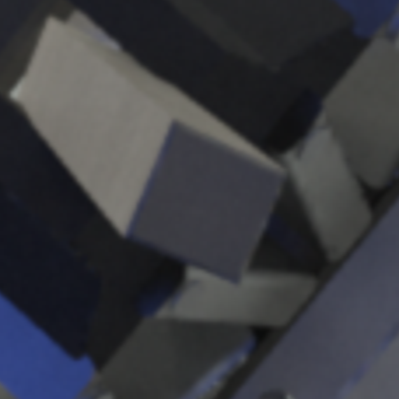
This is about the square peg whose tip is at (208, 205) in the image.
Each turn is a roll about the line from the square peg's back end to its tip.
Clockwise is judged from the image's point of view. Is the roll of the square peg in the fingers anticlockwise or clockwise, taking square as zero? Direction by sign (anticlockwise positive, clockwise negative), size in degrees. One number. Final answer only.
15
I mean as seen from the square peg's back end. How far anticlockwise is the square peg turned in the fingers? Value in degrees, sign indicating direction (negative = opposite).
-15
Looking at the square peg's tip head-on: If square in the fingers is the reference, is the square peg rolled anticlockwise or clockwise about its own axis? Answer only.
anticlockwise
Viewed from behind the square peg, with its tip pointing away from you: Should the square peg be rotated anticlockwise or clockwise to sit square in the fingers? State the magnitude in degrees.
15° anticlockwise
